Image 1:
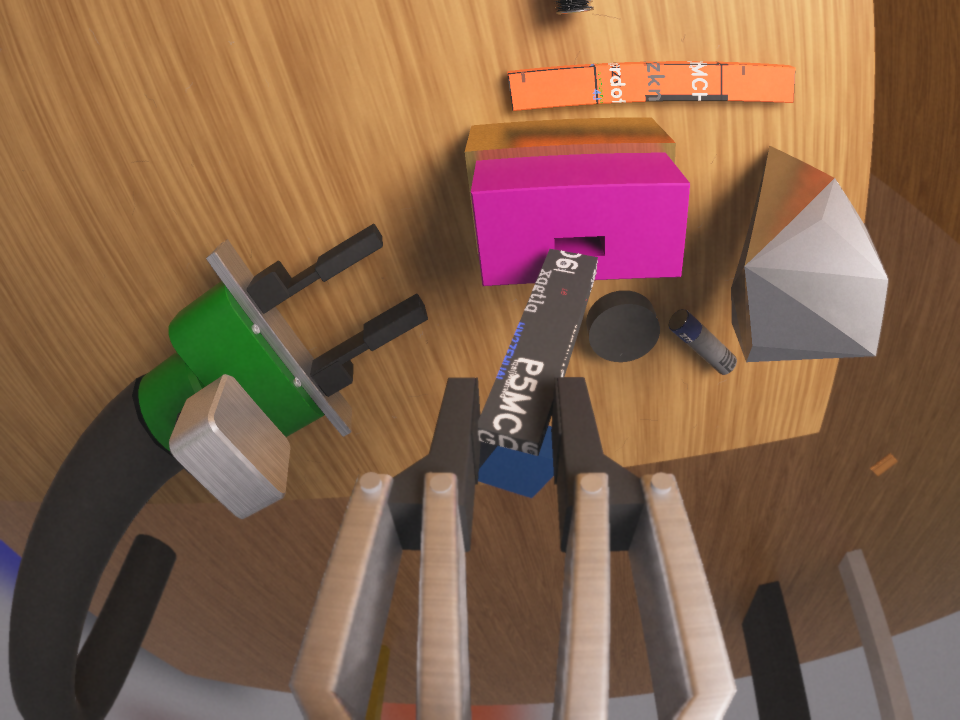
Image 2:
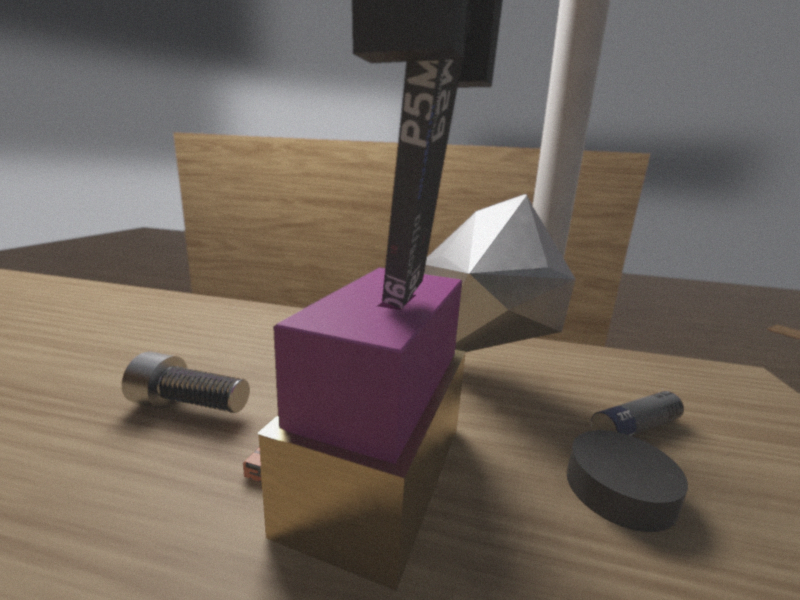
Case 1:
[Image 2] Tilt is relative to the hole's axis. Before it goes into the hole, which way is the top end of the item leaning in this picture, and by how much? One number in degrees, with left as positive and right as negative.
-4°

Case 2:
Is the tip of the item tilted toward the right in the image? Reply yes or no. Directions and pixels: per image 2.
no

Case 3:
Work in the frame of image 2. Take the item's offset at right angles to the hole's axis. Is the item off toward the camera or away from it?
toward

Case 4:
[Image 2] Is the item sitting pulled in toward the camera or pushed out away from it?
Pulled in toward the camera, 3.5 mm.

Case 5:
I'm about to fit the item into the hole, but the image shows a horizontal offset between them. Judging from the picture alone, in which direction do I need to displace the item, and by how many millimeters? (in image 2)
Left, 1.6 mm.

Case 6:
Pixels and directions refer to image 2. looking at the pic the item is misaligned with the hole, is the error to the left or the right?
to the right

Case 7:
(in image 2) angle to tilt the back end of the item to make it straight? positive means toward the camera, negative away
-21°

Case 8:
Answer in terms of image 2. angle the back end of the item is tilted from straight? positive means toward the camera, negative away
+21°

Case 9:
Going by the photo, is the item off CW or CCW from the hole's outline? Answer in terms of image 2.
It's off 3° CW.

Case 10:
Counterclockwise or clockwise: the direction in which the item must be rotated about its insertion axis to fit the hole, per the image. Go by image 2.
counterclockwise

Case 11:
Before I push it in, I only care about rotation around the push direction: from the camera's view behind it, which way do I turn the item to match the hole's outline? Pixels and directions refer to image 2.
Counterclockwise
